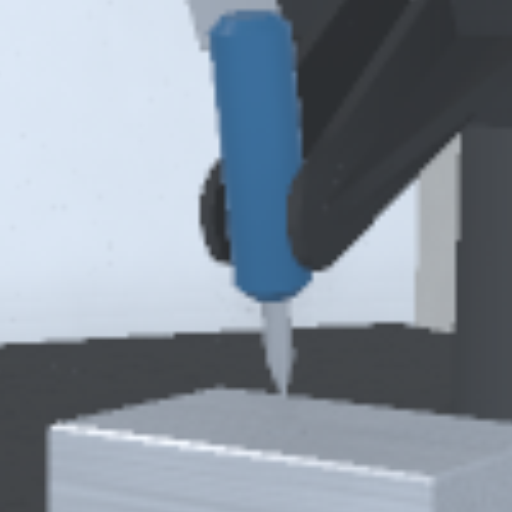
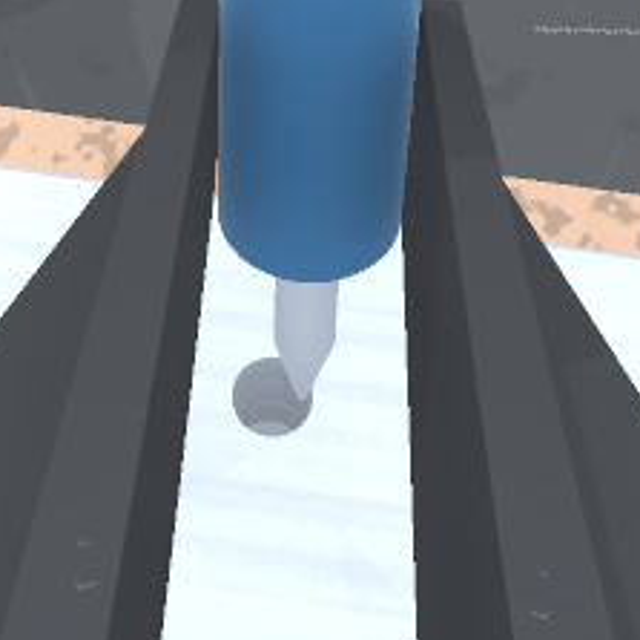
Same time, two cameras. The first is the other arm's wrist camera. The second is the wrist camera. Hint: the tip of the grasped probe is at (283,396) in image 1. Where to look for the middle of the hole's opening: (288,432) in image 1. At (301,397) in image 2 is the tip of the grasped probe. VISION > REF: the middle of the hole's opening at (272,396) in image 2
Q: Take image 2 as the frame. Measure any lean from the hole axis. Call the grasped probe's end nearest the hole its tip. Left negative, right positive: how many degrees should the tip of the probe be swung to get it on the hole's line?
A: -2°
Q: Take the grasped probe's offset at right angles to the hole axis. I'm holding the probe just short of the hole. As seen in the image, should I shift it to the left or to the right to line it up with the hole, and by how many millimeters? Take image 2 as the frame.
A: To the left, 2 mm
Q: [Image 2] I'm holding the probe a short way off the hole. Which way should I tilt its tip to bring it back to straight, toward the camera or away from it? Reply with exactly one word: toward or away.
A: away
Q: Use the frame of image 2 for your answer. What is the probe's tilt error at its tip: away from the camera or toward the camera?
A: The tip is off by 14° toward the camera.
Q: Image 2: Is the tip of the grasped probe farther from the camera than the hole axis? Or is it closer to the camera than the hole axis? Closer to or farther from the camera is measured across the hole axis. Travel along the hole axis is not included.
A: Closer
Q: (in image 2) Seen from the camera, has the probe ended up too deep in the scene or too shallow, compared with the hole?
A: Too shallow
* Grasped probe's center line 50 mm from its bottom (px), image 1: (253,65)
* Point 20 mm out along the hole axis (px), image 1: (289,297)
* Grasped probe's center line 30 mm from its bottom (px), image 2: (316,67)
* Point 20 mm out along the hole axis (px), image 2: (281,261)
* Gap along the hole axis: 5 mm
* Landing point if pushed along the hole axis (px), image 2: (298,427)
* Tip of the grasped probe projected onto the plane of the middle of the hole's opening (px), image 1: (282,429)
